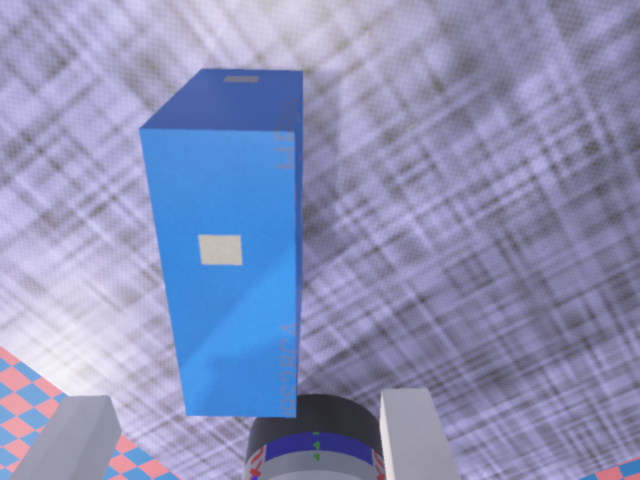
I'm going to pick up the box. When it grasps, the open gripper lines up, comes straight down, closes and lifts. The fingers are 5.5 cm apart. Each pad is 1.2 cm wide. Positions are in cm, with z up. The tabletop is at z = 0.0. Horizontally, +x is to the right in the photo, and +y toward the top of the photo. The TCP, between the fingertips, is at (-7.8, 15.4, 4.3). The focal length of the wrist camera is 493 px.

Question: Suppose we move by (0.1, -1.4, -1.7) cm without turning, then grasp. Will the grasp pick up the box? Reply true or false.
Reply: false

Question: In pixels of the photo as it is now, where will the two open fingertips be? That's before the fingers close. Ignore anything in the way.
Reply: (156, 398) and (373, 393)

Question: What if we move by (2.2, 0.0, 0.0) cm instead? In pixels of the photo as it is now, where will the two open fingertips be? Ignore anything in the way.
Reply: (223, 414) and (488, 408)

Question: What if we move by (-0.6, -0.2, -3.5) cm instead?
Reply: (142, 315) and (345, 310)
